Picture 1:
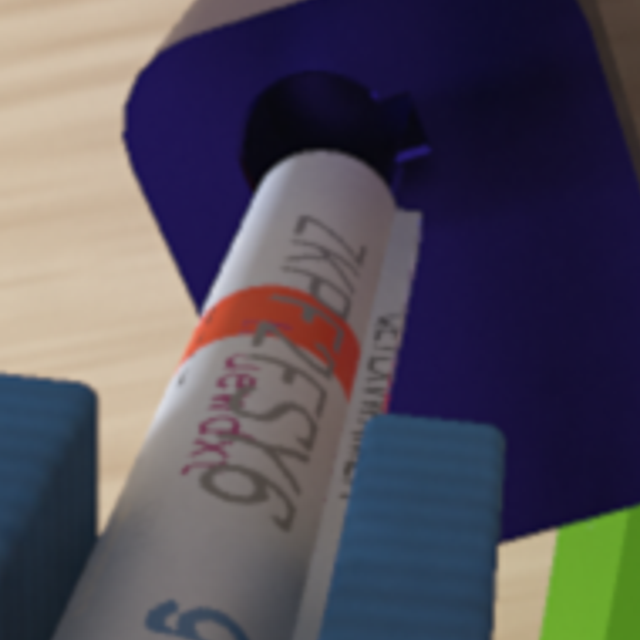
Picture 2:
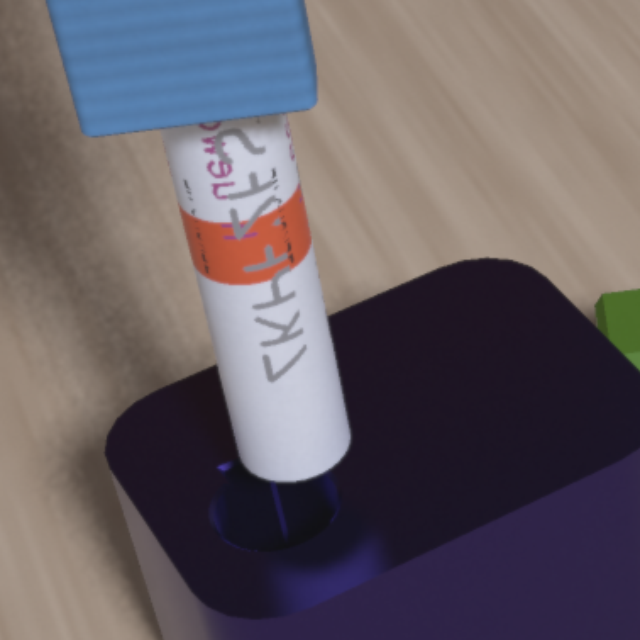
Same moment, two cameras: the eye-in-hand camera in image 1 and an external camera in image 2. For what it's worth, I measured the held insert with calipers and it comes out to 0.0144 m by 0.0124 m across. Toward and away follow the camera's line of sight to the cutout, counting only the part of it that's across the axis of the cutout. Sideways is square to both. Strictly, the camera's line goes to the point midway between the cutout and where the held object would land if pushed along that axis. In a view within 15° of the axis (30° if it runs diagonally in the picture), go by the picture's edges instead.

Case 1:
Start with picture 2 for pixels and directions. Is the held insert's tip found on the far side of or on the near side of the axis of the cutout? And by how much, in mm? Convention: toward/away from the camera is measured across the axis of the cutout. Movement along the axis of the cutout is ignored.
far side, 0.9 mm
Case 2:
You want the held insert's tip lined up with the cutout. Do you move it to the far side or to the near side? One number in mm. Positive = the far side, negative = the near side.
-0.9
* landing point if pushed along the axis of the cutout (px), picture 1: [334, 190]
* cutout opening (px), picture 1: [321, 151]
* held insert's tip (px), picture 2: [294, 442]
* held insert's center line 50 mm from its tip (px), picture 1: [216, 539]
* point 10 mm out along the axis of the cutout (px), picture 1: [307, 190]
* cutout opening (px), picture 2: [275, 503]
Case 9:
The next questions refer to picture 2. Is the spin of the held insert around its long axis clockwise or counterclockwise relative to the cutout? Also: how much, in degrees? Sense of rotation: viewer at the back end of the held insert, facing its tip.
clockwise, 25 degrees
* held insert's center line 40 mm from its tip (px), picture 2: [228, 145]
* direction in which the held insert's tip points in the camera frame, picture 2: [0.09, 0.72, 0.69]
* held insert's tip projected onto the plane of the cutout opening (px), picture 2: [306, 490]
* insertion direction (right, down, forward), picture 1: [-0.03, -0.43, 0.90]
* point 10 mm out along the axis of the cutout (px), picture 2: [258, 437]
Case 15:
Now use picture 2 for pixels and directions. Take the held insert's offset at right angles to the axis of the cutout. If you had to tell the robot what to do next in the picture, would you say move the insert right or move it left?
I'd say move it left.
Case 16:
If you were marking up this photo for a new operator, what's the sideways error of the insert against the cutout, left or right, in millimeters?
Right, 3.7 mm
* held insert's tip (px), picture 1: [325, 219]
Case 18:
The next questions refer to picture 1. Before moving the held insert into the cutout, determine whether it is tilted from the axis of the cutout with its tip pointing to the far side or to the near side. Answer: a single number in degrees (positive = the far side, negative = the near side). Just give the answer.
-1
